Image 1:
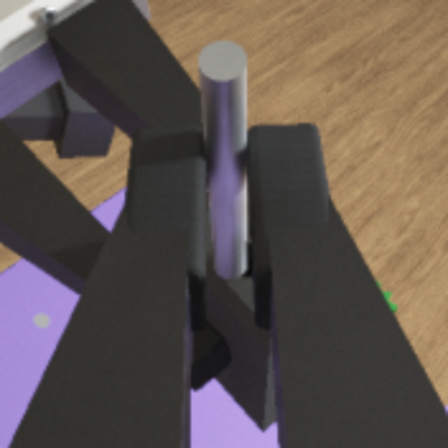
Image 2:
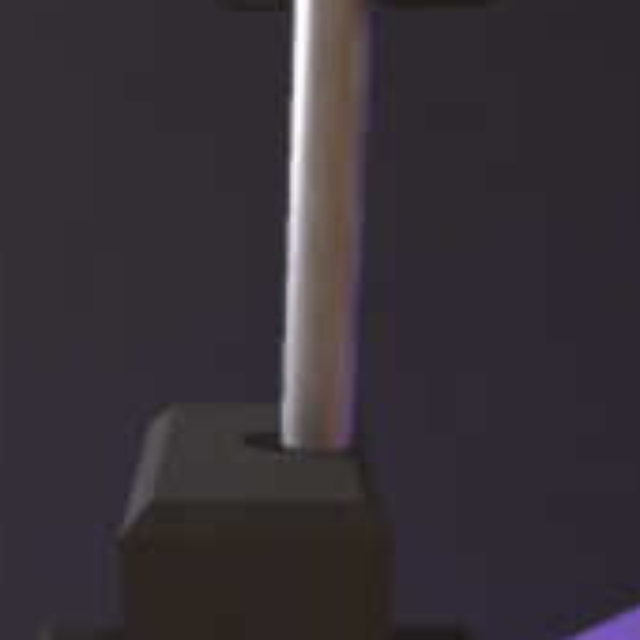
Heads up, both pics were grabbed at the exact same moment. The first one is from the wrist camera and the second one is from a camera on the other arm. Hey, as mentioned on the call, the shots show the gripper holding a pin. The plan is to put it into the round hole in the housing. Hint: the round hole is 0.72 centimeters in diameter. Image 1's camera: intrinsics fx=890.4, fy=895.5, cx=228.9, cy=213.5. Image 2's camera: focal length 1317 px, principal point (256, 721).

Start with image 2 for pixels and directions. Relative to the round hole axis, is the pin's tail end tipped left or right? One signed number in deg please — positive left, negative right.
-1
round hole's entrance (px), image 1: (247, 260)
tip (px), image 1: (229, 264)
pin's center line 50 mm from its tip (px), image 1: (225, 123)
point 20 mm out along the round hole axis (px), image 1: (248, 210)
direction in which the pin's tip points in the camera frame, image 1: [0.01, 0.45, 0.89]
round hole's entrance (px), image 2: (280, 440)
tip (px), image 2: (316, 442)
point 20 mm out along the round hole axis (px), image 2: (282, 207)
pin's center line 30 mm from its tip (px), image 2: (331, 73)
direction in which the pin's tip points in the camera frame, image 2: [-0.02, 0.90, 0.43]
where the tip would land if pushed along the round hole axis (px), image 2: (316, 444)
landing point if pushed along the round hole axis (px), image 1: (229, 265)
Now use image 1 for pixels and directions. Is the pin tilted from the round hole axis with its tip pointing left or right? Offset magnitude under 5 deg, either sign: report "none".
none
